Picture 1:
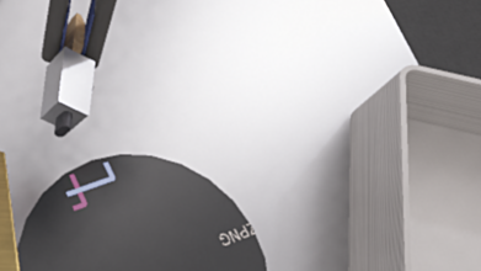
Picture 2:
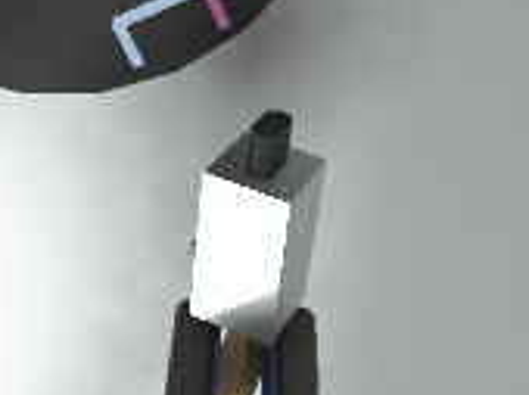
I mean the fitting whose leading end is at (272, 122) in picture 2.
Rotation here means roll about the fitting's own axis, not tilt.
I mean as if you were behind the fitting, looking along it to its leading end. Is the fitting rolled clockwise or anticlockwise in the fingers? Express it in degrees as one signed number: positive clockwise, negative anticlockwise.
-25
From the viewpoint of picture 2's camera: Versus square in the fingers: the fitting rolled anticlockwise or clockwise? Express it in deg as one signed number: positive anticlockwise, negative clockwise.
-25
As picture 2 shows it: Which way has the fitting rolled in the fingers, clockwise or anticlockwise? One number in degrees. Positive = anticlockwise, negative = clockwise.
-25
